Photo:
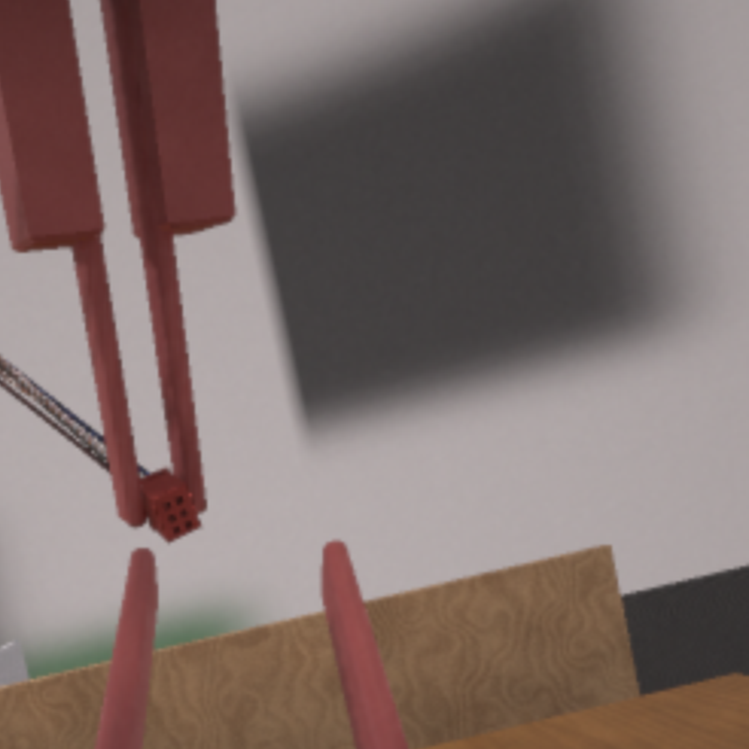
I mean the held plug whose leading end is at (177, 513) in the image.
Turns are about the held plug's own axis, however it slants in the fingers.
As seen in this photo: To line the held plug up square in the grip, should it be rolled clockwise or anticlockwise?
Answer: clockwise

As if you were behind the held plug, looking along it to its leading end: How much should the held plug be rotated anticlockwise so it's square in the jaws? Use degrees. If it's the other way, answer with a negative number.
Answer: 14
